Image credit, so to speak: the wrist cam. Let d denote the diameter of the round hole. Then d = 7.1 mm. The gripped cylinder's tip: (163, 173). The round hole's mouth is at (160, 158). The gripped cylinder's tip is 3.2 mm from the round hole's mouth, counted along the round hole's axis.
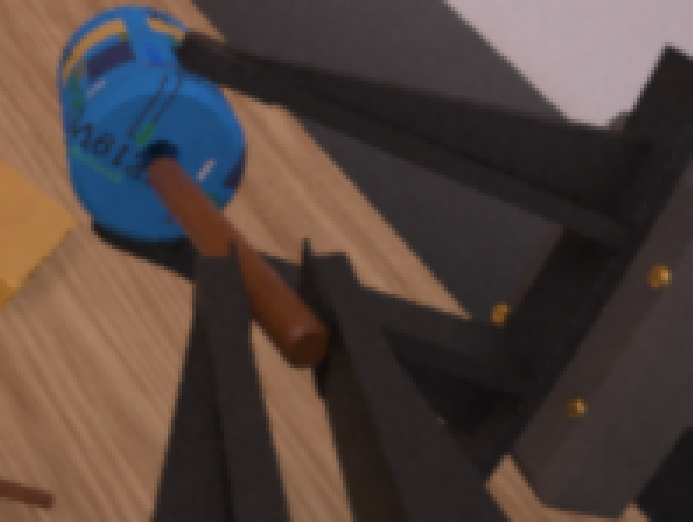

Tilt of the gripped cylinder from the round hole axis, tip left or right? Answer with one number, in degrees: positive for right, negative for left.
-8
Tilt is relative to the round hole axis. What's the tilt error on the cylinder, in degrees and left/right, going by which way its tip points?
8° left
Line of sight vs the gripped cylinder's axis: 23°
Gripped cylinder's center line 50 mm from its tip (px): (256, 286)
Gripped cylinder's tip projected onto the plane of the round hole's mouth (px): (160, 166)
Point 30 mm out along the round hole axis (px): (186, 234)
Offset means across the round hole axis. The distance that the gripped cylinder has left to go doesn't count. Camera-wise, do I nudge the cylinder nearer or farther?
nearer
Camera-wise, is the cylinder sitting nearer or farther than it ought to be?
farther
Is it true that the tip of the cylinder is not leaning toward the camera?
Yes
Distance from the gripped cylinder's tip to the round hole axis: 1.6 mm
